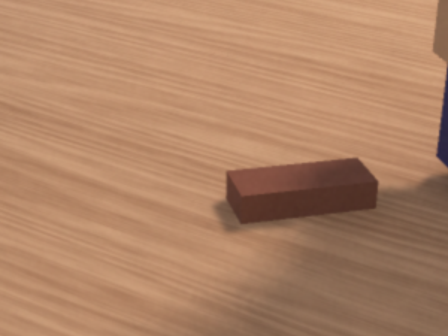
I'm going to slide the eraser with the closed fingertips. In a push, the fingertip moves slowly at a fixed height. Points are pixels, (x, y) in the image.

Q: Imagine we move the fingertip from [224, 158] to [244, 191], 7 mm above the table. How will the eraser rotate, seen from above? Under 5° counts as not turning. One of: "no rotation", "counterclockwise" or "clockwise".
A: counterclockwise
